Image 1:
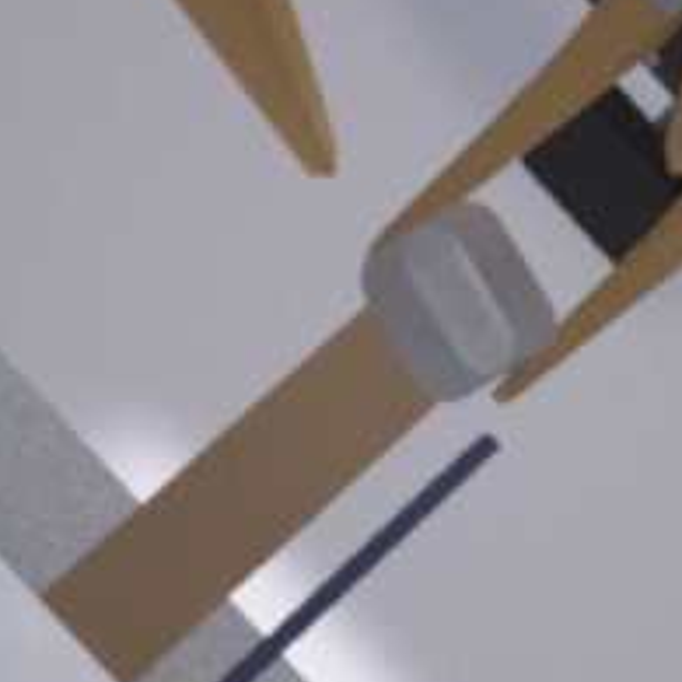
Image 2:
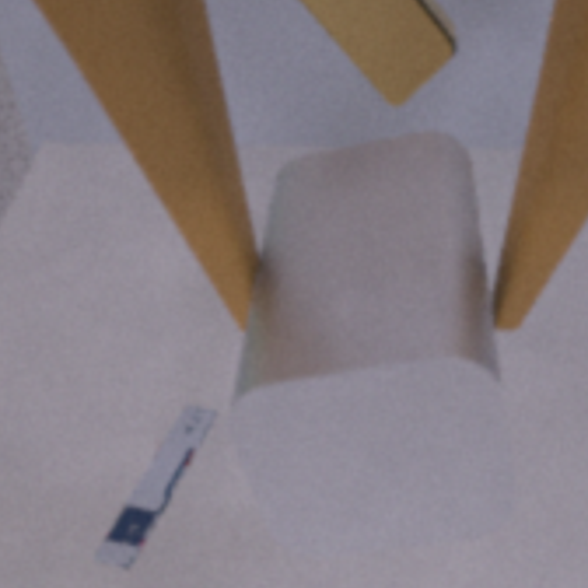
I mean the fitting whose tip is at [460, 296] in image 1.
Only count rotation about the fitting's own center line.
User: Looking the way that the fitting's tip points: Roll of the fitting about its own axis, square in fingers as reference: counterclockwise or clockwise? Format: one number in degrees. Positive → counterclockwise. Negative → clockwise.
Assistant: +11.2

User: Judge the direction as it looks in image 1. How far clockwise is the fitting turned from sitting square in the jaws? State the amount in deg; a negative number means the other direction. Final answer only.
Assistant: +11.2

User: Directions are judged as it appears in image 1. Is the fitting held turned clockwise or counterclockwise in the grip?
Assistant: Clockwise
